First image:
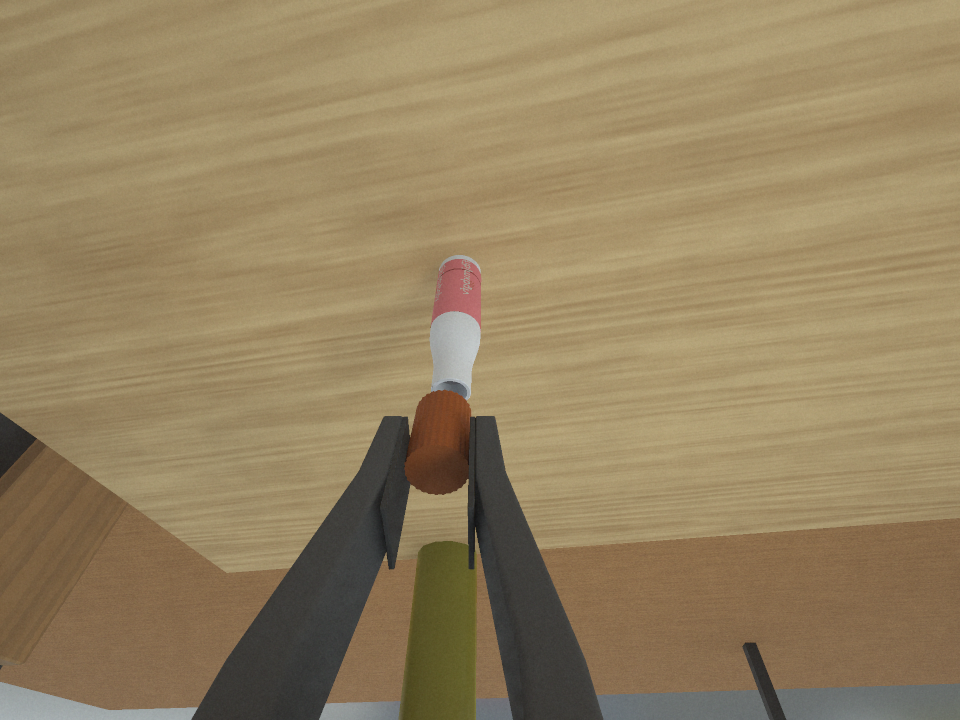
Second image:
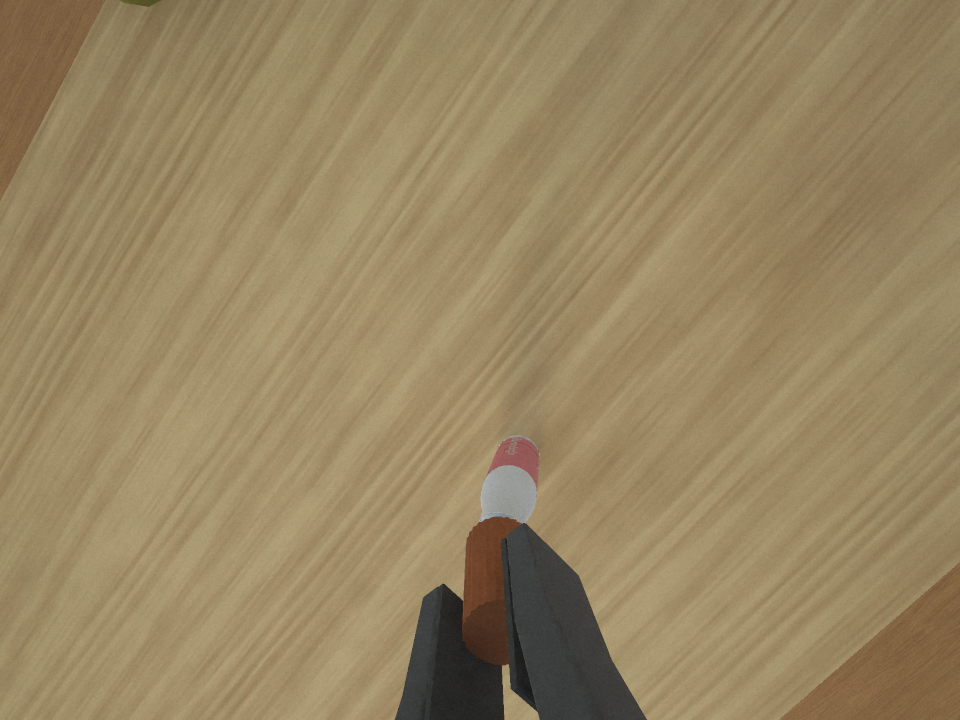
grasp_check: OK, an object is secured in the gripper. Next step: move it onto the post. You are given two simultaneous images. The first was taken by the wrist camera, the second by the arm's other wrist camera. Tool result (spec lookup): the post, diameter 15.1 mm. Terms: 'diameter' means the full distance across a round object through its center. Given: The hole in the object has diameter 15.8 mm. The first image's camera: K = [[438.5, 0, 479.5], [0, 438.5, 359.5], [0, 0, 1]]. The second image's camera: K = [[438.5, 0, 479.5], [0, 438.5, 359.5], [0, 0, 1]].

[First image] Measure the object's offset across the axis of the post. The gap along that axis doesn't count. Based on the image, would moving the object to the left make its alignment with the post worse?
Yes

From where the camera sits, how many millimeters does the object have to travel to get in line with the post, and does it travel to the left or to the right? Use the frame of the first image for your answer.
1.9 mm, to the right

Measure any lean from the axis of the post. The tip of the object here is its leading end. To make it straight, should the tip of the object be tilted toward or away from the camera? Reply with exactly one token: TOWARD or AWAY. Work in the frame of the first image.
TOWARD

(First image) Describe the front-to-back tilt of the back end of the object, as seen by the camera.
Leaning toward the camera

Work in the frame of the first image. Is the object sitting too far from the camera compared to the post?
Yes
